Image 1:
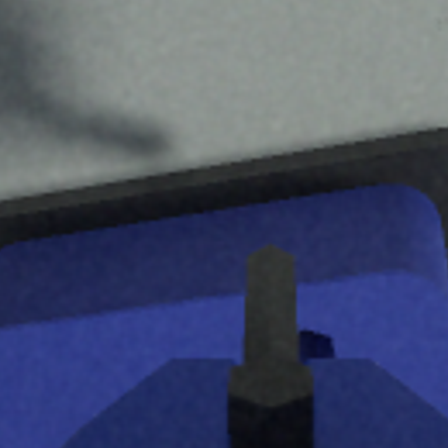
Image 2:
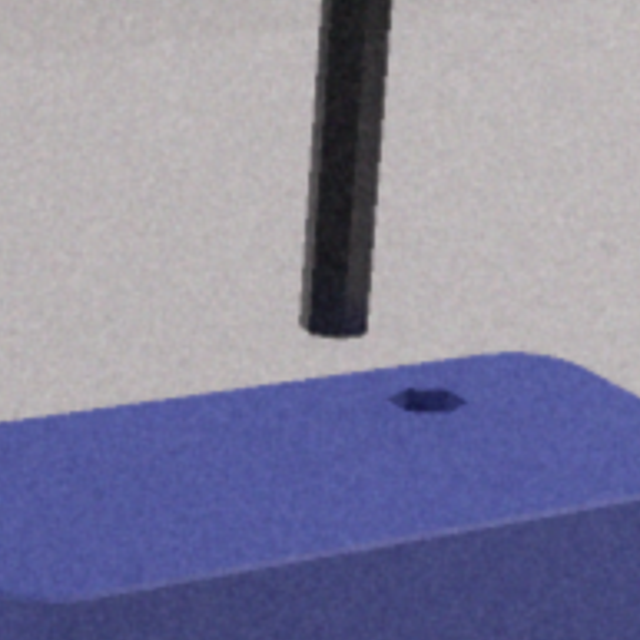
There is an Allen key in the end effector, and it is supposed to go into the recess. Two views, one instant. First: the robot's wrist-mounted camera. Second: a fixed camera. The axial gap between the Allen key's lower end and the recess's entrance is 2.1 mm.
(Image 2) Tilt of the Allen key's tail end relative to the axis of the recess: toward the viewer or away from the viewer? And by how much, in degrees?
away, 6°
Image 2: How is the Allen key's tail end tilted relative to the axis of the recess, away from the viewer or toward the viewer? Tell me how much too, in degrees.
away, 6°
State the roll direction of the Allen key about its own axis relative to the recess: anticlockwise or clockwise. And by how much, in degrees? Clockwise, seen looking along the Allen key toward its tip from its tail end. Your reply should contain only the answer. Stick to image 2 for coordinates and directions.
clockwise, 12°
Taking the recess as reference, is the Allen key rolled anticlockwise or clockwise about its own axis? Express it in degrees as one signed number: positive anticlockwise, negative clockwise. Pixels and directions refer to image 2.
-12
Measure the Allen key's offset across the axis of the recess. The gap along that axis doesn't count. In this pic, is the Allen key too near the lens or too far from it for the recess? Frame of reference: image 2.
Too far
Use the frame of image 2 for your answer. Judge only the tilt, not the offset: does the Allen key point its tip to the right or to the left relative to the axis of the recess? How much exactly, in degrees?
left, 3°
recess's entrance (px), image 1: (309, 351)
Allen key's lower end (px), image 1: (270, 266)
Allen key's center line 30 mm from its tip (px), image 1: (270, 410)
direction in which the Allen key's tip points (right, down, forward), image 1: [0.00, -0.39, 0.92]
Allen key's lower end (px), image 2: (332, 333)
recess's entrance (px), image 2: (427, 400)
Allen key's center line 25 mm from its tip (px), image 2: (353, 47)
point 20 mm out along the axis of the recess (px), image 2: (436, 169)
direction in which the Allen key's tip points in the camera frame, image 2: [-0.09, 0.96, 0.27]
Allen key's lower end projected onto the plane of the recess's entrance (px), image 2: (332, 355)
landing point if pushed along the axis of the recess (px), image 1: (272, 257)
